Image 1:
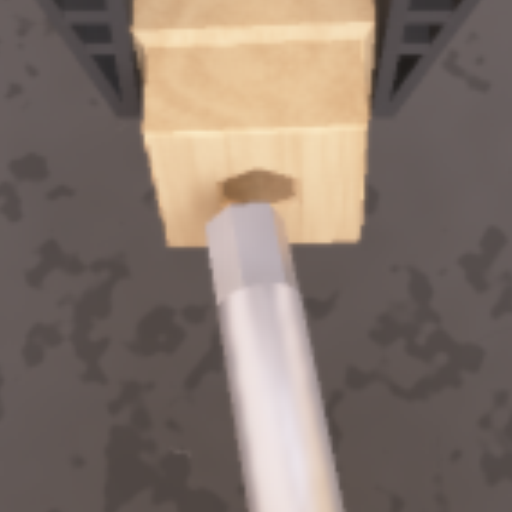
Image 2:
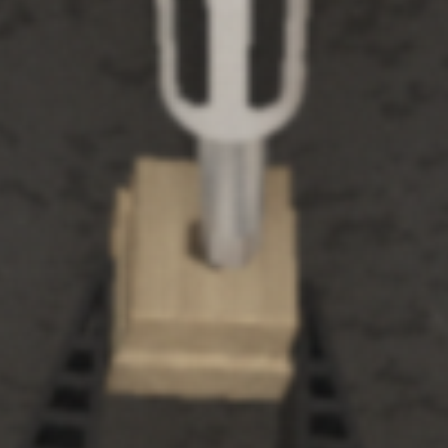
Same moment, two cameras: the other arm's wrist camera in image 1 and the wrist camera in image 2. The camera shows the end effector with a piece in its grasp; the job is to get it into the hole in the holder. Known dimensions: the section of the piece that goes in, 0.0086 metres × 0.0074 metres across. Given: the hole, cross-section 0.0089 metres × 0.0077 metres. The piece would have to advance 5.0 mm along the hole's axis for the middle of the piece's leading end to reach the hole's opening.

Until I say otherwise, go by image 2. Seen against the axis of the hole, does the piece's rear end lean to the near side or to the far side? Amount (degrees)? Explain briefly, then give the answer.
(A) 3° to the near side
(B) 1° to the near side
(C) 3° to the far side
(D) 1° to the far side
Leading end at [231, 244]
50 mm back along its center line: [232, 36]
If it were straight, that would be at [297, 35]
The difference has a component of 17.1 px to the near side
At about 7.2 px/mm, that's 17.1 / 7.2 = 2.4 mm
Its rear end leans asin(2.4 / 50) = 3° that way, so its leading end points to the far side
Final answer: A

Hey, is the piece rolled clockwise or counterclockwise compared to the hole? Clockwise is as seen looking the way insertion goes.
counterclockwise

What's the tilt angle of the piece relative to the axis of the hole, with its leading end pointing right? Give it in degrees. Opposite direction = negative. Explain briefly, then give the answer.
Leading end at [231, 244]
50 mm back along its center line: [232, 36]
If it were straight, that would be at [297, 35]
The difference has a component of 61.6 px left
At about 8.93 px/mm, that's 61.6 / 8.93 = 6.9 mm
Its rear end leans asin(6.9 / 50) = 8° that way, so its leading end points right
Final answer: 8

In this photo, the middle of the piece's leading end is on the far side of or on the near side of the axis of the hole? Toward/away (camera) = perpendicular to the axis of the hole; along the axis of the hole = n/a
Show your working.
Image 2: leading end at [231, 244], hole at [214, 237]
Image 1: leading end at [244, 218], hole at [260, 193]
Let g be the gap along the axis, d the offset away from image 2's camera, and s the offset to the right in image 2
s ≈ 2.5 mm
In image 2 it looks -0.2 mm out along the axis: 0.48 g + 0.88 d - 0.01 s = -0.2
In image 1 it looks 2.6 mm out along the axis: 0.86 g + 0.49 d - 0.13 s = 2.6
Solving: g = 5.1 mm, d = -3.0 mm
Final answer: near side

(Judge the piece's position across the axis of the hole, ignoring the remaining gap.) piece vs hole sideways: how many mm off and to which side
2.5 mm, right

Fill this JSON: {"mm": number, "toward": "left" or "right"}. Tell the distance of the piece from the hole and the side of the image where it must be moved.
{"mm": 2.5, "toward": "left"}
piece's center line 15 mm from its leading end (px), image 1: [267, 349]
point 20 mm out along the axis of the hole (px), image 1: [263, 365]
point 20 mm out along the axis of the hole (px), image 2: [235, 166]
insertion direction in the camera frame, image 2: [-0.14, 0.66, 0.73]
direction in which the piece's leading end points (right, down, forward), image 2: [0.00, 0.66, 0.75]
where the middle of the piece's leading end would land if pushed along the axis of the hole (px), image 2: [226, 260]
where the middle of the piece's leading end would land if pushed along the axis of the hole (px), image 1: [243, 177]

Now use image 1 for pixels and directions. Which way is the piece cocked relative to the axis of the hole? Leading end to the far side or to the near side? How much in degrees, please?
1° to the far side
